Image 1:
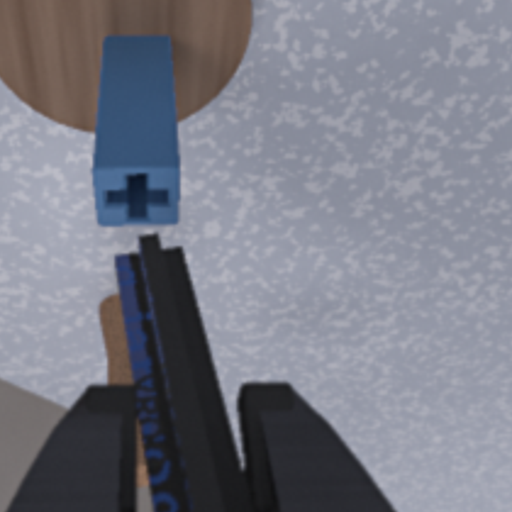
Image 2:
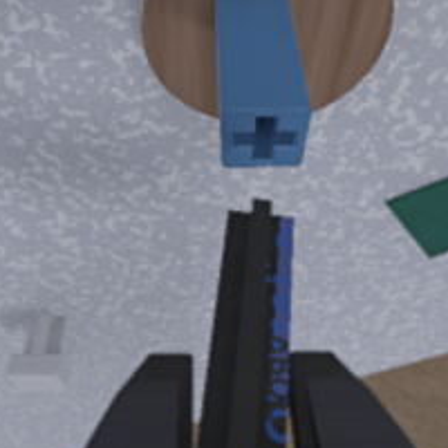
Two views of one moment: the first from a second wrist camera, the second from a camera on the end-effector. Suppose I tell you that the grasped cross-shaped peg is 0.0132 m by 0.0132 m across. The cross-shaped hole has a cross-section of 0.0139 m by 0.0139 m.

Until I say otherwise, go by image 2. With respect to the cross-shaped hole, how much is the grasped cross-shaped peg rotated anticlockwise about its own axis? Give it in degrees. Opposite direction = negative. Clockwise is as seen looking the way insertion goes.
0

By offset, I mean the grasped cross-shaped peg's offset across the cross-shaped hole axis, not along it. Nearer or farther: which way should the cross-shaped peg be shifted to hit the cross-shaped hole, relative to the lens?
Nearer

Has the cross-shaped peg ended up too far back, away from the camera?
Yes

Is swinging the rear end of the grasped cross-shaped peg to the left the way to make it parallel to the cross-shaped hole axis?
no

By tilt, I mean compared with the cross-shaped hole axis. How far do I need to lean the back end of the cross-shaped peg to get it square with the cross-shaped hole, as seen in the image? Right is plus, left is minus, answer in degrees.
9°
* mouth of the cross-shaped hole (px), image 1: (137, 198)
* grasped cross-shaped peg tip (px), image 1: (148, 256)
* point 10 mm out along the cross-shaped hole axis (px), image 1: (137, 233)
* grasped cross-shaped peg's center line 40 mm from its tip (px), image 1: (194, 474)
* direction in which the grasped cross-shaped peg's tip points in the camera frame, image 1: [-0.16, -0.67, 0.73]
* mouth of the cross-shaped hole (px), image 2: (264, 140)
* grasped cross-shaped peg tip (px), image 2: (260, 218)
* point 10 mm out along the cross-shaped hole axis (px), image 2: (268, 175)
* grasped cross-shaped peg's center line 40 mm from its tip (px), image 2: (241, 432)
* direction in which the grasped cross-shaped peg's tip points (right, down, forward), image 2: [0.14, -0.74, 0.65]
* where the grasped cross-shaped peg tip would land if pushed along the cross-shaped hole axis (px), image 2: (253, 150)
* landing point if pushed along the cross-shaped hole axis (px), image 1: (147, 188)
